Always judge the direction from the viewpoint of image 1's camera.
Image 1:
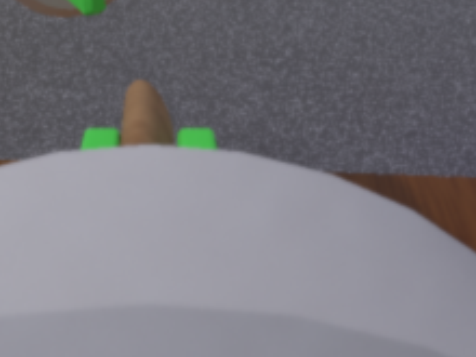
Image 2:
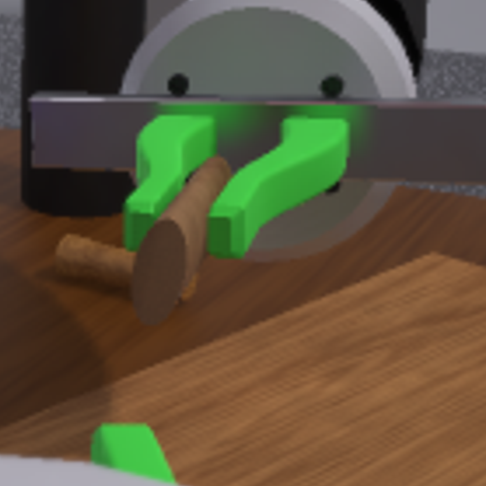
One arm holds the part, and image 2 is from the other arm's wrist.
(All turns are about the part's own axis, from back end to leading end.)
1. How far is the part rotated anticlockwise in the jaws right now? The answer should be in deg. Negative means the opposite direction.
12.5
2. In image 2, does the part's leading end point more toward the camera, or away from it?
toward
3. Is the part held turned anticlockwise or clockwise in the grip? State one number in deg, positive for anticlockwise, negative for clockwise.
12.5
